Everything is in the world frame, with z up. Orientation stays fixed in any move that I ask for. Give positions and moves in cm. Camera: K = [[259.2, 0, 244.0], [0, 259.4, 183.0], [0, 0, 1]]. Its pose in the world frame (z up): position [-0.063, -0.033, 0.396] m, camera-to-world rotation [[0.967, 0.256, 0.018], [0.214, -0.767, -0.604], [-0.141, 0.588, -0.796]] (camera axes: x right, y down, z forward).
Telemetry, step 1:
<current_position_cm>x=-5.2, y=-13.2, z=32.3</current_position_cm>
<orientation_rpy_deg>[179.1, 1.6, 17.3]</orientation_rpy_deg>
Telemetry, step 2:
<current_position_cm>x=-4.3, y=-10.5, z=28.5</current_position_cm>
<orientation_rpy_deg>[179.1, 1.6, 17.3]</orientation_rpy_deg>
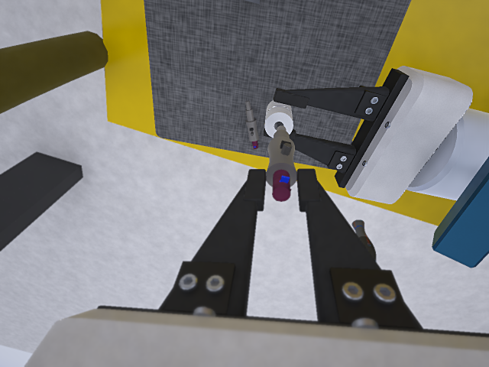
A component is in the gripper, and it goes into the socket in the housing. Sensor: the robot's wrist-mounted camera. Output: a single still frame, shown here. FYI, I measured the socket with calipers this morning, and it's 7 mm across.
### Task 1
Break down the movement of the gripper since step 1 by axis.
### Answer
x=0.9, y=2.7, z=-3.8
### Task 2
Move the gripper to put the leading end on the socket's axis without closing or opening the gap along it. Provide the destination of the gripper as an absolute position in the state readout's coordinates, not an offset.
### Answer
x=-4.4, y=-10.6, z=28.5
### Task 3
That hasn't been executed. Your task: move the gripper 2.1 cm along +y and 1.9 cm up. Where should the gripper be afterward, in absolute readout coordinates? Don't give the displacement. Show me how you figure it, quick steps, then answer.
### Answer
Now at x=-4.3, y=-10.5, z=28.5
Move by x=0.0, y=2.1, z=1.9
x: -4.3 + 0.0 = -4.3
y: -10.5 + 2.1 = -8.4
z: 28.5 + 1.9 = 30.4
Answer: x=-4.3, y=-8.4, z=30.4
